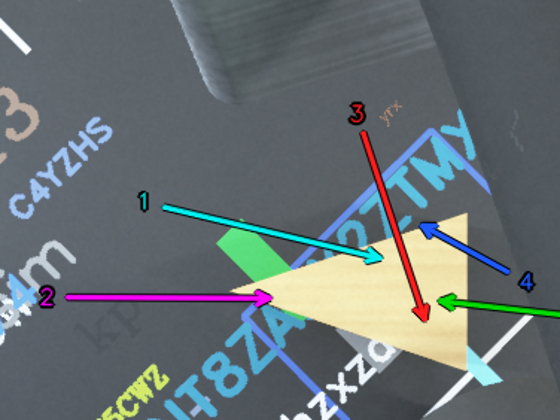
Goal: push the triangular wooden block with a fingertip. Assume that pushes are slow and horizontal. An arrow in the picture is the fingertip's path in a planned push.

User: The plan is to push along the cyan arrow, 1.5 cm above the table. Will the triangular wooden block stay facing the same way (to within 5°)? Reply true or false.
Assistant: true
